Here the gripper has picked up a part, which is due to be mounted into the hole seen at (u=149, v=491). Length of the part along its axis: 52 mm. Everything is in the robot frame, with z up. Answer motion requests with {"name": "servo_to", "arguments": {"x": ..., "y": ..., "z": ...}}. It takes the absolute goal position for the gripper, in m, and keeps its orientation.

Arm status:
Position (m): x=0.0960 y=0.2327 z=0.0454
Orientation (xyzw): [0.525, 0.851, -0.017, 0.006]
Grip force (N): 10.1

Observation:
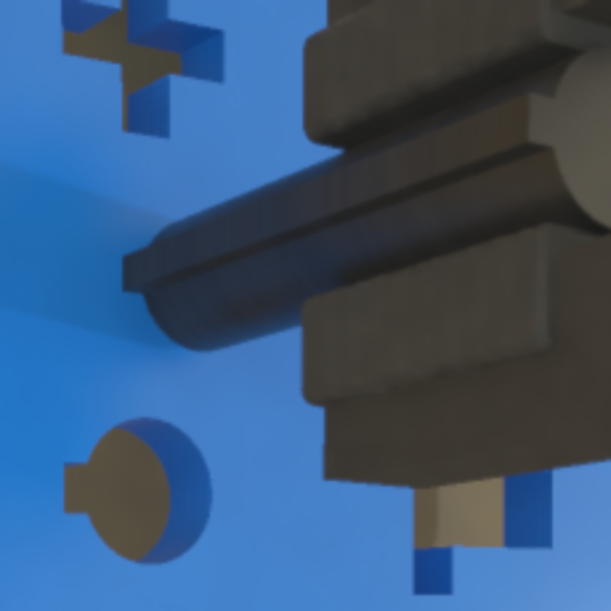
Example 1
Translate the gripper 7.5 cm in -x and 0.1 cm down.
{"name": "servo_to", "arguments": {"x": 0.0210, "y": 0.2327, "z": 0.0444}}

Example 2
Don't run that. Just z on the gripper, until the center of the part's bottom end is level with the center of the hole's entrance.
{"name": "servo_to", "arguments": {"x": 0.0960, "y": 0.2327, "z": 0.0433}}

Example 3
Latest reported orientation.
[0.525, 0.851, -0.017, 0.006]
